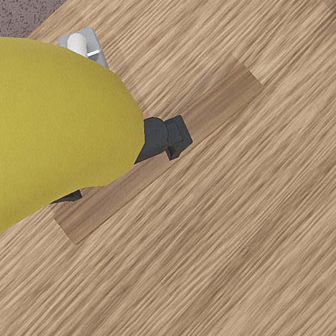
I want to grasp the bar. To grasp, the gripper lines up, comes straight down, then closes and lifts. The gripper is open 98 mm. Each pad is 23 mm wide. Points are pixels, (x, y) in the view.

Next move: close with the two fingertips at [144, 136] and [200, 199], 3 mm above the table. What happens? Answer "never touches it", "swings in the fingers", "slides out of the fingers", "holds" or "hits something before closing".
holds
